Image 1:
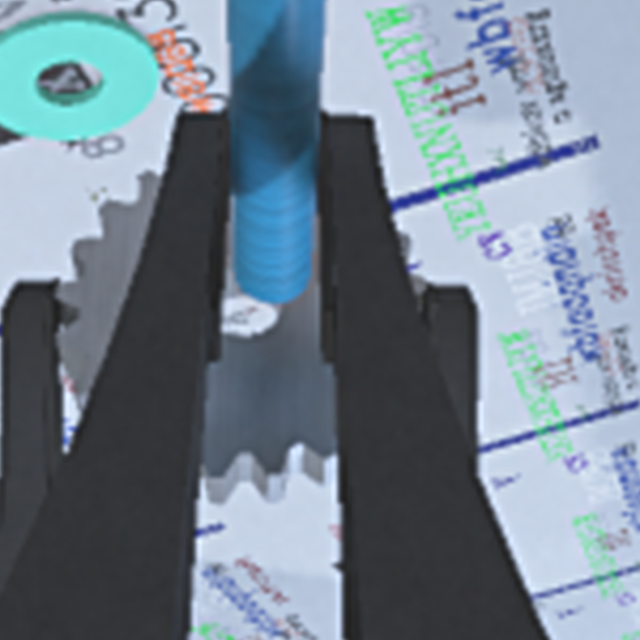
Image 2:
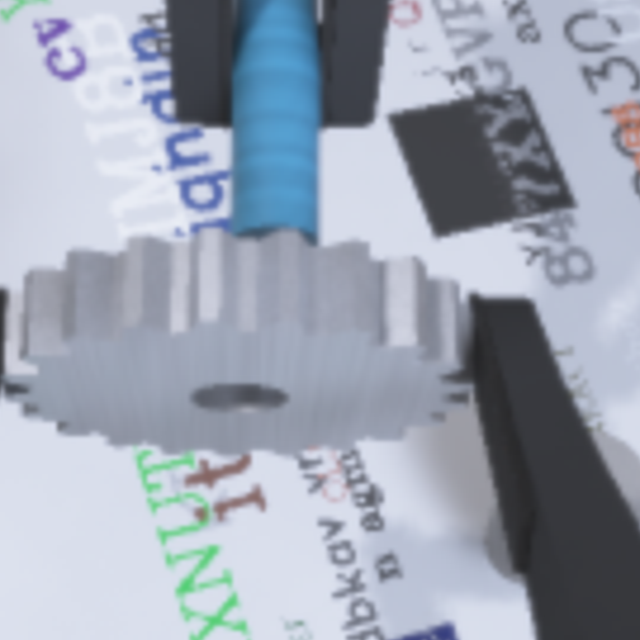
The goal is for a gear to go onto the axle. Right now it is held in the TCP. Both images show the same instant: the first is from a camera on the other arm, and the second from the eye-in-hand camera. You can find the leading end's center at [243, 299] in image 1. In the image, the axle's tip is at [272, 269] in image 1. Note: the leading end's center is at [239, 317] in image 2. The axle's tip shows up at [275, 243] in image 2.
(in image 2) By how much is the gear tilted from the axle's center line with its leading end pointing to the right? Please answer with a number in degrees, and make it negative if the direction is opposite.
0
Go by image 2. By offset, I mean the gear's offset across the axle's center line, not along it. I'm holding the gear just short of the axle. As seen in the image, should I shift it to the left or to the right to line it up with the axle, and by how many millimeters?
To the right, 4 mm
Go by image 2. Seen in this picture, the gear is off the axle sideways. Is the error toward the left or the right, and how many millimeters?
Toward the left, 4 mm
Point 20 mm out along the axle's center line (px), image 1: [271, 339]
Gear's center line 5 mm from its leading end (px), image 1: [243, 316]
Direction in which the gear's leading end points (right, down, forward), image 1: [0.04, -0.61, -0.80]
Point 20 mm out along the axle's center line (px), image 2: [274, 415]
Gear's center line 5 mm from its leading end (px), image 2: [238, 360]
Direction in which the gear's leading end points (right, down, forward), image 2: [0.00, -0.93, 0.37]
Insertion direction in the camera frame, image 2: [0.00, -0.93, 0.37]
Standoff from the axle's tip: 9 mm
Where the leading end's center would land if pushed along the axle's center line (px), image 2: [240, 243]
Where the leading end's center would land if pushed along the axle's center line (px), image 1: [242, 267]
